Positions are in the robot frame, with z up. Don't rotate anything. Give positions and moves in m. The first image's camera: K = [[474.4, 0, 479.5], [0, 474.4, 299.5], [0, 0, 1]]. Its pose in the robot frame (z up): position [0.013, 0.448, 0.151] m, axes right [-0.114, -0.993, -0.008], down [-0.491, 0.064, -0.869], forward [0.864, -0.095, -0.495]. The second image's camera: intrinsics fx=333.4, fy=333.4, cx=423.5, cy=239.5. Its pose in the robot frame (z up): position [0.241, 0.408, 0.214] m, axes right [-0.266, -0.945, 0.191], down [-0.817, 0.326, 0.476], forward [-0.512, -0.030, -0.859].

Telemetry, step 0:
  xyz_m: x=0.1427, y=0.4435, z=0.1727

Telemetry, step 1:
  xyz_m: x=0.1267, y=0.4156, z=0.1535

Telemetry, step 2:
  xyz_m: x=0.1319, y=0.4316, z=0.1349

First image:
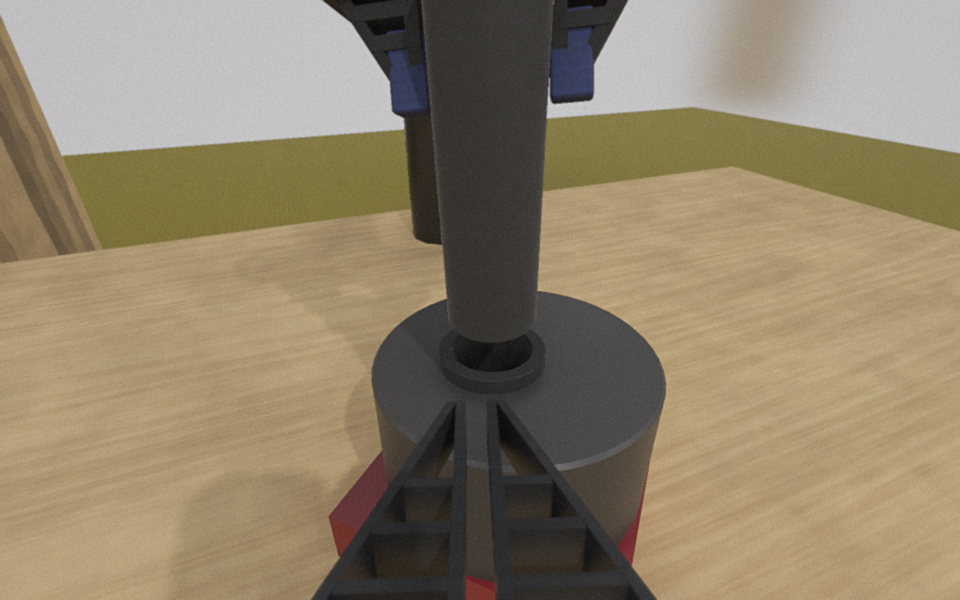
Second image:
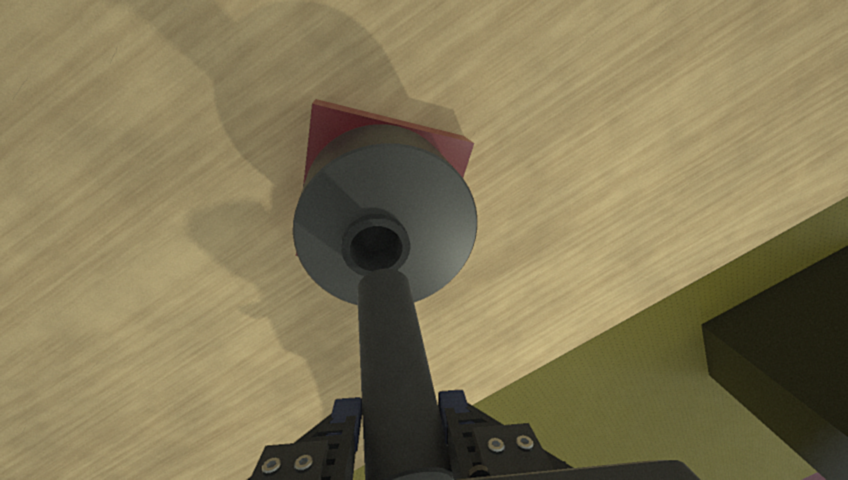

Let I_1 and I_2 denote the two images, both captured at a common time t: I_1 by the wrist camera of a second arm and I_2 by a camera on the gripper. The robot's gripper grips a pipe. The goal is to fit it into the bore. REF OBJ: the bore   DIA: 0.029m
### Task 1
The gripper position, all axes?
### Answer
x=0.1319, y=0.4316, z=0.1349
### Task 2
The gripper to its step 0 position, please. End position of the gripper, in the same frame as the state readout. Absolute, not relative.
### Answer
x=0.1427, y=0.4435, z=0.1727
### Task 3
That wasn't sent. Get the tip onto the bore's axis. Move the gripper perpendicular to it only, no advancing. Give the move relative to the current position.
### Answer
x=0.0118, y=-0.0017, z=0.0000
